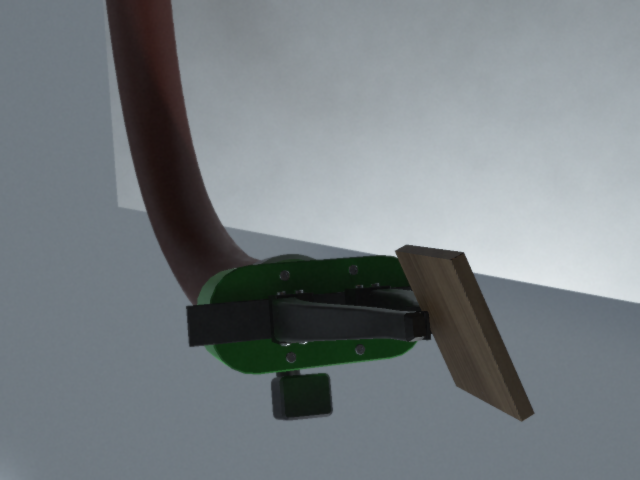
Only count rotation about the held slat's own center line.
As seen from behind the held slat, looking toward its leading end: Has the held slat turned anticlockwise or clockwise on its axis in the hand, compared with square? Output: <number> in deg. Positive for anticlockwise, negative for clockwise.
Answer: -23
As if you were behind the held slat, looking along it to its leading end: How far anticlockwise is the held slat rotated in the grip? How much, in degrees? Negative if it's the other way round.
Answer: -23
